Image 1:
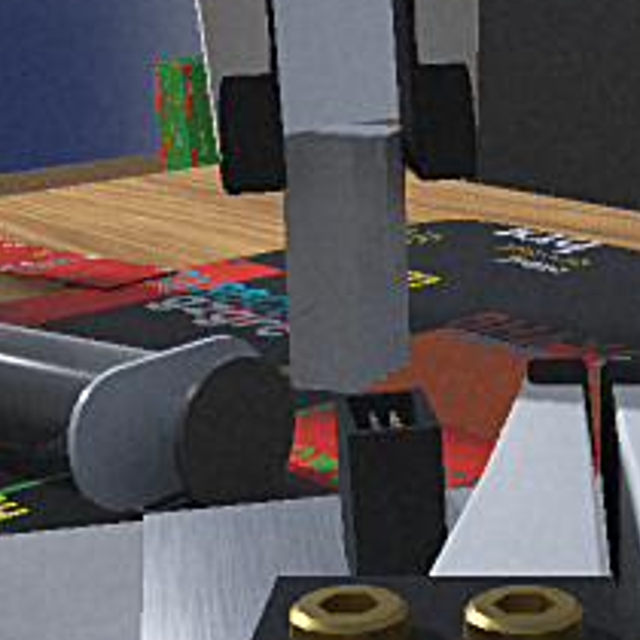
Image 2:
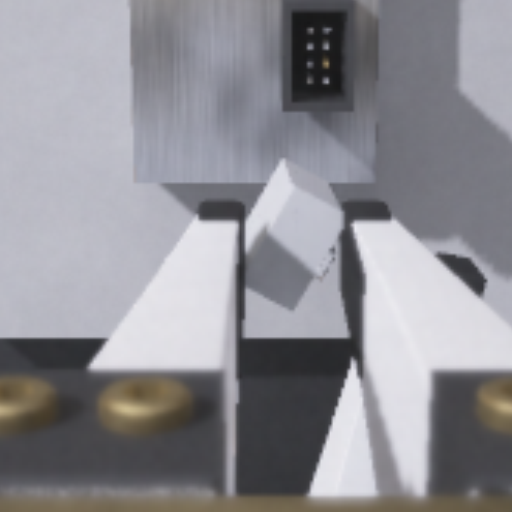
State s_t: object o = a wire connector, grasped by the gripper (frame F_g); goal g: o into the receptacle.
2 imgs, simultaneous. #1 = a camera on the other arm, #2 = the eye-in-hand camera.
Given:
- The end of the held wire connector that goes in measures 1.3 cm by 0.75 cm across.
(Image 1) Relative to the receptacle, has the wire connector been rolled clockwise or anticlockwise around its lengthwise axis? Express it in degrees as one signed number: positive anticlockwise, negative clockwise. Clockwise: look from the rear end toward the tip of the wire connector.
-29
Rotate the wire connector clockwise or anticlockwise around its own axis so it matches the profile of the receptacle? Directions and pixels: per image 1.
Anticlockwise
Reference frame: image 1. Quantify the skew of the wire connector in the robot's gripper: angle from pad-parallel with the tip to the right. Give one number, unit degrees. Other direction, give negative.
-2
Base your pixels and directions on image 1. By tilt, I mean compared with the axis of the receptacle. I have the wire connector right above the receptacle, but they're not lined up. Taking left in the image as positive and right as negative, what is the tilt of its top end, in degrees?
-2°
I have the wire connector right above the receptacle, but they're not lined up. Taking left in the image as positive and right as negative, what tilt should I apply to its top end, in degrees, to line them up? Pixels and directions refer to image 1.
2°
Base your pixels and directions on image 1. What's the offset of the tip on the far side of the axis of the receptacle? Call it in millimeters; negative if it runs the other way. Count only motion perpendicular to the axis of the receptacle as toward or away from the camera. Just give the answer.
-20.9
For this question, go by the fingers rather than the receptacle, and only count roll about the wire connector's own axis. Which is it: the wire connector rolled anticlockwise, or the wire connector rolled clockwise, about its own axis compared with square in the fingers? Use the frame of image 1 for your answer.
Clockwise
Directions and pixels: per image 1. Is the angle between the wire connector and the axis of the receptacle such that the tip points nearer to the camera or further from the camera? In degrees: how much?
2° nearer
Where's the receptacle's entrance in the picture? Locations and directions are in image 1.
(385, 410)
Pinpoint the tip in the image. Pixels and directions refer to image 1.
(352, 375)
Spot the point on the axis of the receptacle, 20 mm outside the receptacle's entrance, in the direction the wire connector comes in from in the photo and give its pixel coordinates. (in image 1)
(374, 239)
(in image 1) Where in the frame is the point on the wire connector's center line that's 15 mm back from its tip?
(347, 229)
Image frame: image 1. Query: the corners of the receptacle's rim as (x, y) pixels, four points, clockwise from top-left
(344, 397), (411, 391), (428, 423), (357, 430)
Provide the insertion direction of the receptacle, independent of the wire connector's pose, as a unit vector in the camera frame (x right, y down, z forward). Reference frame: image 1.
[0.03, 0.95, 0.31]
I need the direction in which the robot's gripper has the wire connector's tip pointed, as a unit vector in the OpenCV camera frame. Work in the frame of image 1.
[0.00, 0.96, 0.28]
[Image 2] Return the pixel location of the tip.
(283, 208)
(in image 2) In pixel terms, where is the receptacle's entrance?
(319, 57)
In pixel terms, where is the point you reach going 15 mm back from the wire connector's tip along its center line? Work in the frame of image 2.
(289, 232)
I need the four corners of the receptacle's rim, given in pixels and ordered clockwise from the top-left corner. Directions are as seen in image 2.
(292, 10), (346, 10), (345, 102), (291, 102)
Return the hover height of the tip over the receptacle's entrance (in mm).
10.3
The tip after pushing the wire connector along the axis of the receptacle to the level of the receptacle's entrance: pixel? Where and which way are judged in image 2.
(281, 191)
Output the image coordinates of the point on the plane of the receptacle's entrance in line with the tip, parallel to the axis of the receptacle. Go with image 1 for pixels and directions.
(358, 470)
